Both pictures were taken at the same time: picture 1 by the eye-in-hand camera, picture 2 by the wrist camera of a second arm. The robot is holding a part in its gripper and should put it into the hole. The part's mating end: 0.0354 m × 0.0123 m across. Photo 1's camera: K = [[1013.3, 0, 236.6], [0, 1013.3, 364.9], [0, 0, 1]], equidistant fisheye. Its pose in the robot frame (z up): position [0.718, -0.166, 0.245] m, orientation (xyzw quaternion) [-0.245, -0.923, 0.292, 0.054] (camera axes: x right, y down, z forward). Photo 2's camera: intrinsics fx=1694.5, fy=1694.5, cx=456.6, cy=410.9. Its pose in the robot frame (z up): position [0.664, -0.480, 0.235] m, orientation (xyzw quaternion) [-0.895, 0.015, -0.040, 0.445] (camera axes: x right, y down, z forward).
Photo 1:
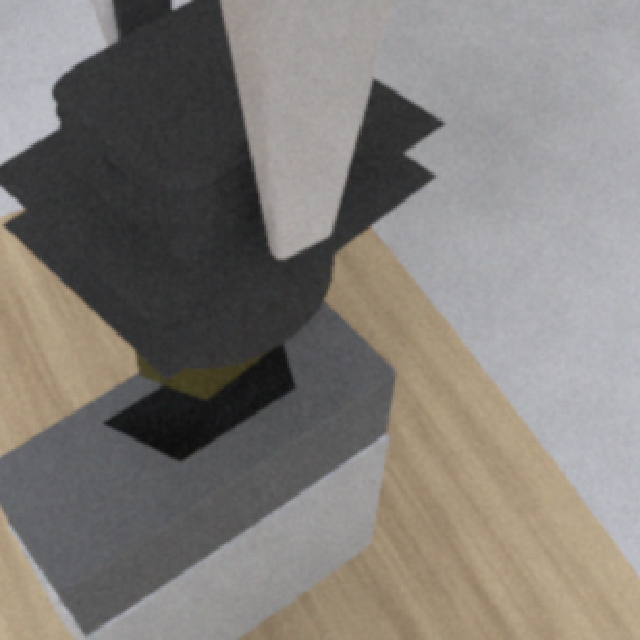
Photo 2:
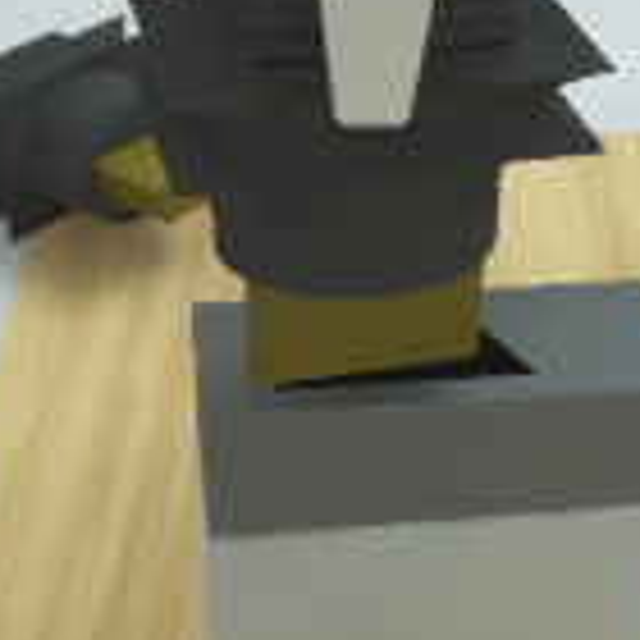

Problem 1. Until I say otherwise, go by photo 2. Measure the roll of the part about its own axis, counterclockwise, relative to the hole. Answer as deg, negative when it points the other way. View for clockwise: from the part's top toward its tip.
7

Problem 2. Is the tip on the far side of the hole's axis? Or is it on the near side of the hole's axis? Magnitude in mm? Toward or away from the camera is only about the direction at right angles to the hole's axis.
Near side, 6 mm

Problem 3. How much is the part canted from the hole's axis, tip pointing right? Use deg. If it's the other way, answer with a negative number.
0

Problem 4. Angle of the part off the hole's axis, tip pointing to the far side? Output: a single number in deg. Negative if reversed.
0

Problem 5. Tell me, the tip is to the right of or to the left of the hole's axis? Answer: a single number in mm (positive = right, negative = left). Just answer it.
-7

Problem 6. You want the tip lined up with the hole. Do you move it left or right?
Right
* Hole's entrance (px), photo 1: (214, 395)
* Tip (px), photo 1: (231, 346)
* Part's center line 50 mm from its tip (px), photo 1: (219, 158)
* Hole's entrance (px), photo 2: (398, 352)
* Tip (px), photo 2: (354, 349)
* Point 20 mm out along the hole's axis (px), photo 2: (403, 242)
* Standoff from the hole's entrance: 4 mm
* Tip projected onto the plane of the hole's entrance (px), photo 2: (354, 372)
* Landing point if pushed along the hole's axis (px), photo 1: (232, 359)

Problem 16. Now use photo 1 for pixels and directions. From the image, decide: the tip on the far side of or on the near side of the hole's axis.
Far side

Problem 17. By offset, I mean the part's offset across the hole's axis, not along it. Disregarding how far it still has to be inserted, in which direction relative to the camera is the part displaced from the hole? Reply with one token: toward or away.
away
